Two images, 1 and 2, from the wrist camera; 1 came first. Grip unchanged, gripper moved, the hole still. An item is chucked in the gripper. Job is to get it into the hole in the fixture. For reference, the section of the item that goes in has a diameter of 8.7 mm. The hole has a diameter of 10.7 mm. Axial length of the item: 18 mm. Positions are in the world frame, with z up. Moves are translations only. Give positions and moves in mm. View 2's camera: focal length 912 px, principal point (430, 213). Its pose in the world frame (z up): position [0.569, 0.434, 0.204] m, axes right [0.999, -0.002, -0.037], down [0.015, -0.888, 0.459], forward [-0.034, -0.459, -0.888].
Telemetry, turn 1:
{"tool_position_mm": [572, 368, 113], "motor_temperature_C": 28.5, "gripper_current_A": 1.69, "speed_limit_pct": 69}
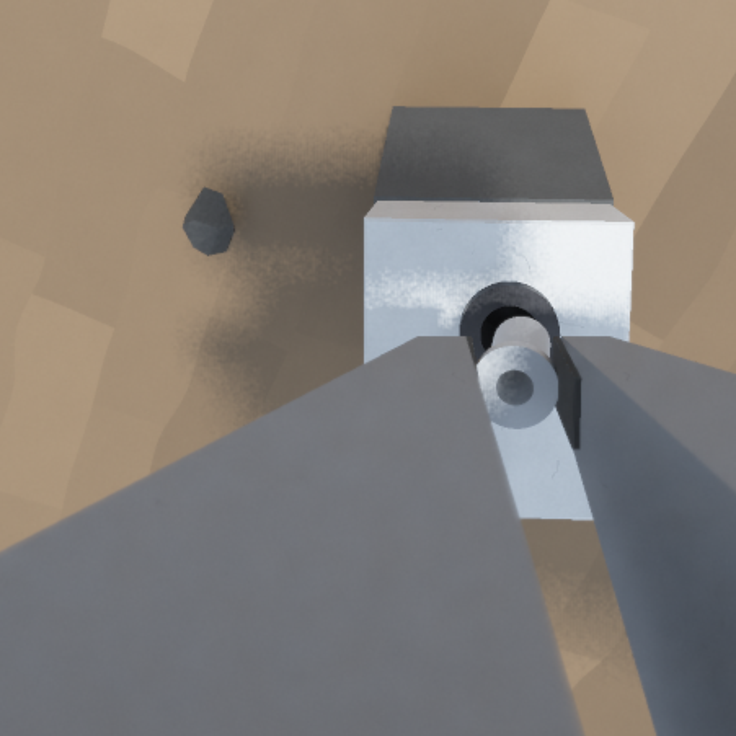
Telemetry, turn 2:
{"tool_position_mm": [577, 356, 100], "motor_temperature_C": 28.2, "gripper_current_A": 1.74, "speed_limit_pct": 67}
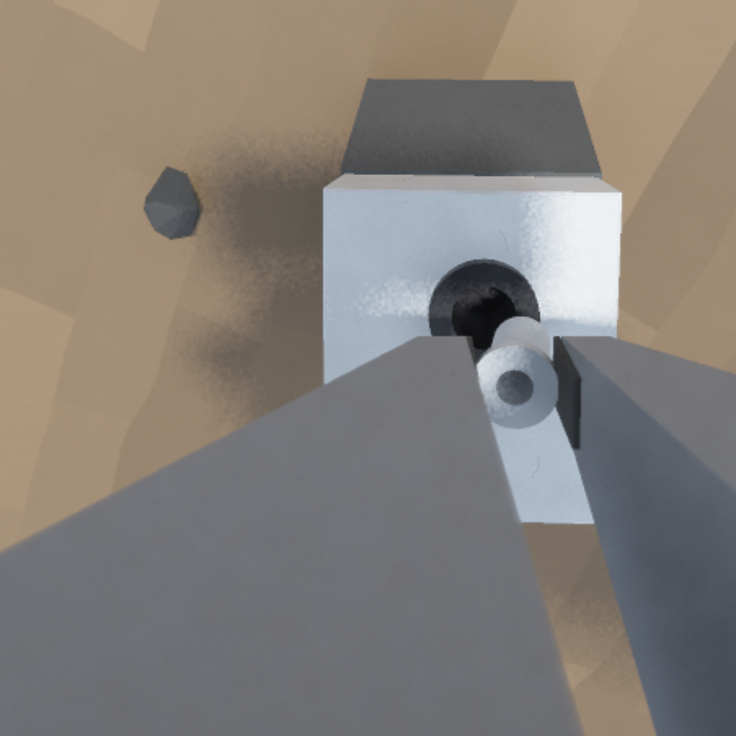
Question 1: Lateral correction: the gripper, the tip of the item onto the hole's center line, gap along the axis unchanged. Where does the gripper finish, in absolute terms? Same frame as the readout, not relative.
[571, 358, 99]

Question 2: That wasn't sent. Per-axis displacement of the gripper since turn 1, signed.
[5, -12, -13]

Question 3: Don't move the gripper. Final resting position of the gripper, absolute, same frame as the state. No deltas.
[577, 356, 100]
